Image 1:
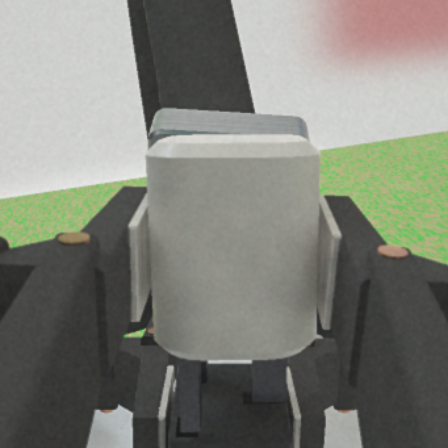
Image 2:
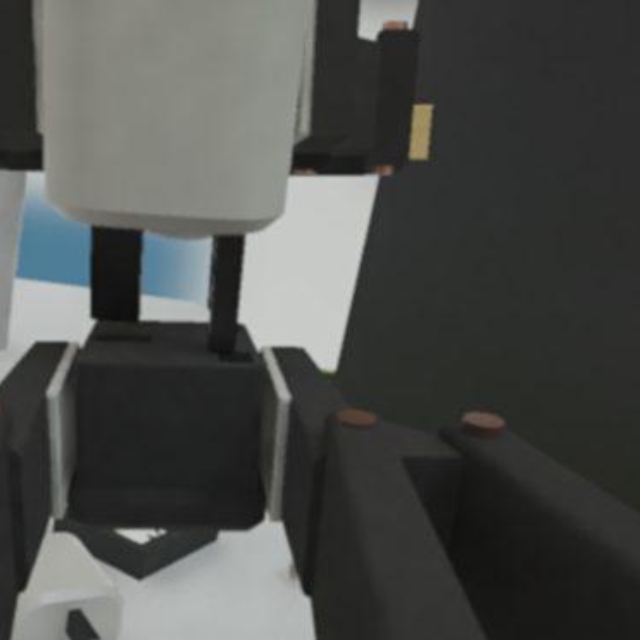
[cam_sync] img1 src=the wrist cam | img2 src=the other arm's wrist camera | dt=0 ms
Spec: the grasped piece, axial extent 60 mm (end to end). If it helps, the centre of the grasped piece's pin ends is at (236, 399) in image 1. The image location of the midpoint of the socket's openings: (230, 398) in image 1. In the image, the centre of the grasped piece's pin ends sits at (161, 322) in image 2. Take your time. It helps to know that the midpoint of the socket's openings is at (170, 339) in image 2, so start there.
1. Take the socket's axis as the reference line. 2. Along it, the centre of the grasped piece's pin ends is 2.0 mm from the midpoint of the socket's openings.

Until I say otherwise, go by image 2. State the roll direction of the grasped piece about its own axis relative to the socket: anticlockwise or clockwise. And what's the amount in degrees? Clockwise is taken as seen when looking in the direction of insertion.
2° clockwise
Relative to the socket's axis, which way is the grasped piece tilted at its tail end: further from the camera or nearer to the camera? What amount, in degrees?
6° nearer
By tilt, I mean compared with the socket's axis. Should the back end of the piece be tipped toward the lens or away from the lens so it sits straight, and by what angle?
Away from the lens, 6°
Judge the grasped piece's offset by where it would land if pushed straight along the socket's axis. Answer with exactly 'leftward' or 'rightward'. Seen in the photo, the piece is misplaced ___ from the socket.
leftward
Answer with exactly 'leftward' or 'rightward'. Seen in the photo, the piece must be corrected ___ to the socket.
rightward
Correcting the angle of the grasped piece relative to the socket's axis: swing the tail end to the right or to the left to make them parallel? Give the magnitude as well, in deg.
2° left
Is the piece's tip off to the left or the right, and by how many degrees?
The left, 2°
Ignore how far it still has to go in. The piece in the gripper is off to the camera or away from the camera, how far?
Away from the camera, 3.7 mm.
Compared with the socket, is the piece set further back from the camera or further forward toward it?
Further back
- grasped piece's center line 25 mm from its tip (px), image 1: (235, 297)
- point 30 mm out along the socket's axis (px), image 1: (233, 282)
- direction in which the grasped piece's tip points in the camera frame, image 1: [0.01, 0.97, 0.23]
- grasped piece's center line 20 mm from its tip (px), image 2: (168, 195)
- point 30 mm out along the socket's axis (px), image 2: (174, 138)
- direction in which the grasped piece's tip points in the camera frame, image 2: [-0.07, 0.91, 0.41]
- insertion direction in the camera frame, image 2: [-0.03, 0.95, 0.31]
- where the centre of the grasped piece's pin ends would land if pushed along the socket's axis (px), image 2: (161, 334)
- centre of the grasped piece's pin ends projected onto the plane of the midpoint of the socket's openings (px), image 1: (236, 407)
